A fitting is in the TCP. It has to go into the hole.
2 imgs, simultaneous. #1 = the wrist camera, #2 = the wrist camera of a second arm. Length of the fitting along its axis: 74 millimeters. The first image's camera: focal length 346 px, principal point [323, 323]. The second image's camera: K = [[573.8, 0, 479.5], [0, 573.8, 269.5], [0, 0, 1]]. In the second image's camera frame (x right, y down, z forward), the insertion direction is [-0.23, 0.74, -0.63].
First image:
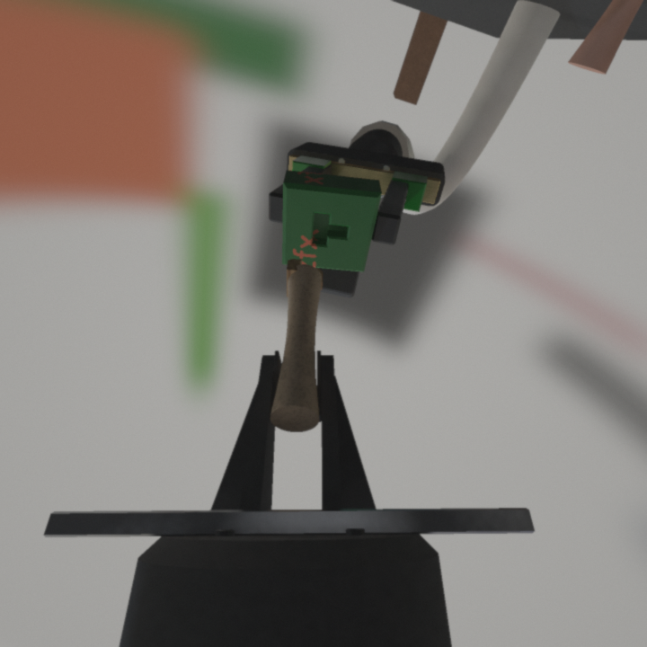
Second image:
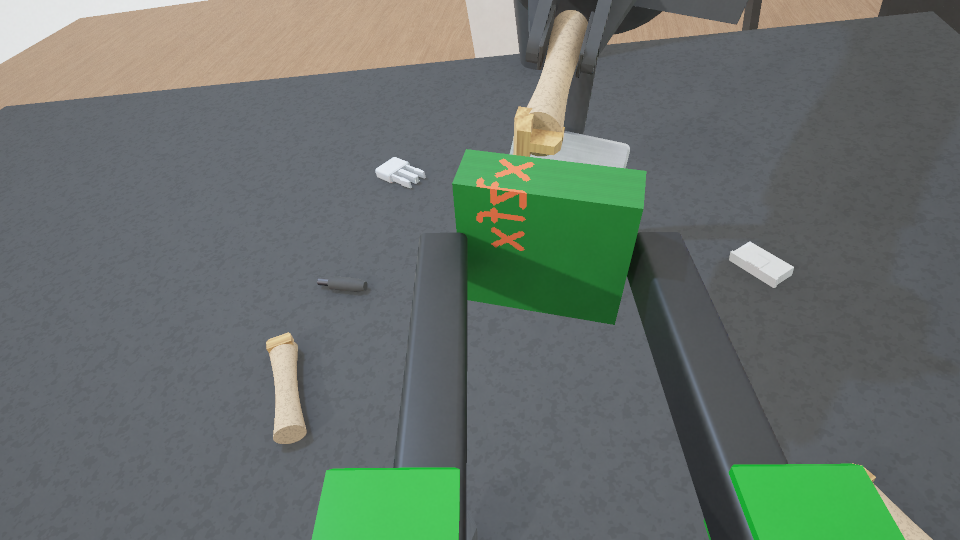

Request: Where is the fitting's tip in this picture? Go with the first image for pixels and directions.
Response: [305, 270]
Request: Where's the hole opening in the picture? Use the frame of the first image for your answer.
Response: [330, 231]
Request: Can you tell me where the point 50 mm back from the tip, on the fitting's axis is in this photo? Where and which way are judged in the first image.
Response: [299, 358]
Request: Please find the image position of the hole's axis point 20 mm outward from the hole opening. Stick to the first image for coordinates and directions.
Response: [330, 253]
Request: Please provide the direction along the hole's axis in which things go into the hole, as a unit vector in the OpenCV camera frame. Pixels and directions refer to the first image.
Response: [0.02, -0.72, 0.70]
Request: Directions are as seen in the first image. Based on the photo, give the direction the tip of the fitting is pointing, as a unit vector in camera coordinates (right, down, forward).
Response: [0.01, -0.74, 0.67]
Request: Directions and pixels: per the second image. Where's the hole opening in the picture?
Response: [553, 224]
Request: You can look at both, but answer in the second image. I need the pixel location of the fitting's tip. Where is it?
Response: [535, 148]
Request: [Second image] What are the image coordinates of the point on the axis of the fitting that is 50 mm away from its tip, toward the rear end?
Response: [560, 64]
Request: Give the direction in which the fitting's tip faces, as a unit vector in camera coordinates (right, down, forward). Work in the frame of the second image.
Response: [-0.25, 0.76, -0.60]
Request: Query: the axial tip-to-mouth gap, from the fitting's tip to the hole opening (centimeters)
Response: 2.96 cm
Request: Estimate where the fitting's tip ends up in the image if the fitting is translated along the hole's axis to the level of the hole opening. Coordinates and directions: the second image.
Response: [517, 210]
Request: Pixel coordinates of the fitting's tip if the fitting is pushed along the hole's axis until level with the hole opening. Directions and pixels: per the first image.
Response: [309, 235]
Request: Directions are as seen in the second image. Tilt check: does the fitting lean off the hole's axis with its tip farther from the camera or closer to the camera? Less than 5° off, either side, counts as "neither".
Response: neither
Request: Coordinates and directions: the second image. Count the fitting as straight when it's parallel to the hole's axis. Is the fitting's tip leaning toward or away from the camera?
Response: It's leaning away from the camera.
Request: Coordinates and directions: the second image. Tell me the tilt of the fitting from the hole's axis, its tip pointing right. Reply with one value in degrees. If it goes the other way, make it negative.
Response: -0.7
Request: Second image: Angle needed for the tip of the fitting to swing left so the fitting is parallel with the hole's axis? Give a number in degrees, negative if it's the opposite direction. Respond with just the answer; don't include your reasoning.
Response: -0.7
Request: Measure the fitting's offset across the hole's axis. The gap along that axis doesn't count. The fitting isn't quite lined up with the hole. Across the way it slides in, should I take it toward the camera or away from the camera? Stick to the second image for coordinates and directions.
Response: away
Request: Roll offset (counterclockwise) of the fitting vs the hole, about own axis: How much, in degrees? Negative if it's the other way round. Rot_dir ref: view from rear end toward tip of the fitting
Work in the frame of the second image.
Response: 1.3
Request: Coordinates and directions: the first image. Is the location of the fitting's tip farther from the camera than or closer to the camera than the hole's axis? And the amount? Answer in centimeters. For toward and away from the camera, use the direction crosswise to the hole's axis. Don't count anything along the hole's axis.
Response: Farther, 0.33 cm
